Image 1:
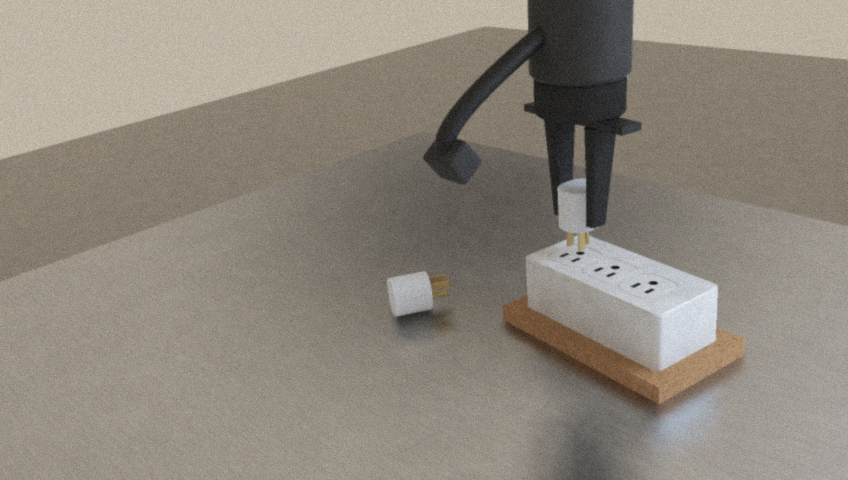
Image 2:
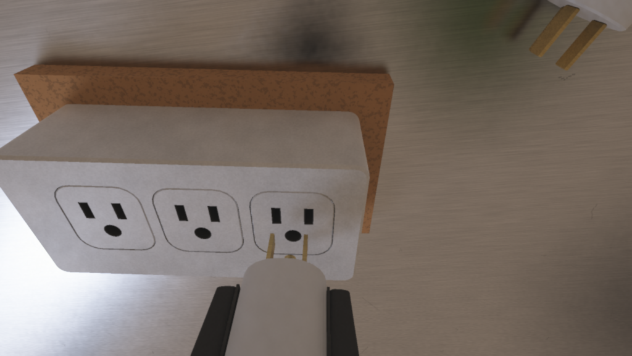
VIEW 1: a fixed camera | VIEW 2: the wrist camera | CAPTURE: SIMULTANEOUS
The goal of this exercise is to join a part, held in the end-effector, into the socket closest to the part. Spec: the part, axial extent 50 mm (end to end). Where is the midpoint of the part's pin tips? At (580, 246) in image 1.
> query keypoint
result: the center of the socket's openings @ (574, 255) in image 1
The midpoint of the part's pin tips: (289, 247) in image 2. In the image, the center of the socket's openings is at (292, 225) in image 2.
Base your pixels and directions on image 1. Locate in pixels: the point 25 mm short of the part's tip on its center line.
(580, 216)
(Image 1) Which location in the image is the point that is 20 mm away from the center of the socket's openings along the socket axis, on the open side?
(574, 232)
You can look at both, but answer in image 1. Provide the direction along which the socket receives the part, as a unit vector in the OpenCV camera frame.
[0.09, 0.91, 0.41]
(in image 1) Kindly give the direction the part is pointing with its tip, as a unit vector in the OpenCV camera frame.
[0.09, 0.91, 0.41]
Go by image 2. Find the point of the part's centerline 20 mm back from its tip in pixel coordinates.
(284, 292)
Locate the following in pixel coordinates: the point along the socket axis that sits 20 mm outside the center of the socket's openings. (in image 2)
(288, 266)
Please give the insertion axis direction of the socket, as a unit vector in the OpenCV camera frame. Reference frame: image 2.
[0.02, -0.60, 0.80]
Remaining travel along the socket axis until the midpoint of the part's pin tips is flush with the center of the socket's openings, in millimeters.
6.4 mm
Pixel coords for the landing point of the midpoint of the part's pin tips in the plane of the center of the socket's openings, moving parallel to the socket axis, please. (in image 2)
(291, 235)
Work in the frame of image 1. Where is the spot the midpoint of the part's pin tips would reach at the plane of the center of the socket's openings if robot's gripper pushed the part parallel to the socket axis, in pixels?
(581, 253)
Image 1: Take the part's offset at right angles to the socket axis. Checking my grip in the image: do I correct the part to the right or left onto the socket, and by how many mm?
Left, 4.8 mm
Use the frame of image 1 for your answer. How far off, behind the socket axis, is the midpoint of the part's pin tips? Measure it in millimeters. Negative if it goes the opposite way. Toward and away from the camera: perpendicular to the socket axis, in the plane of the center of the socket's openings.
3.4
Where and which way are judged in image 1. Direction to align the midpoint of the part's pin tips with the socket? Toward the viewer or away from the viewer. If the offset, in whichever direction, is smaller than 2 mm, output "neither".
Toward
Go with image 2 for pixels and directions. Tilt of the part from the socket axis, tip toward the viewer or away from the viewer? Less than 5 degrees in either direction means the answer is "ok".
ok
